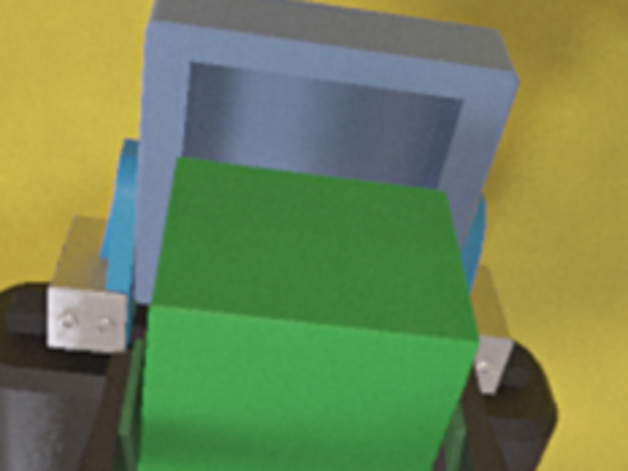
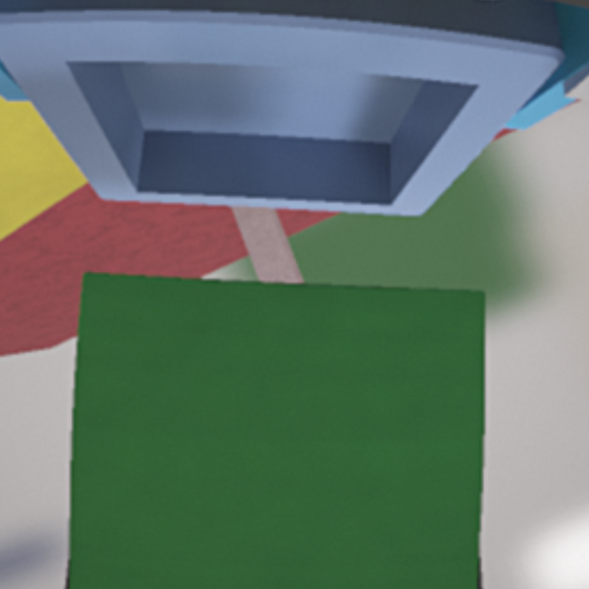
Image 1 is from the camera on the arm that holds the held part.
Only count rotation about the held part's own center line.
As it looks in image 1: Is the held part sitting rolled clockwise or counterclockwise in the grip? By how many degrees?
9 degrees clockwise
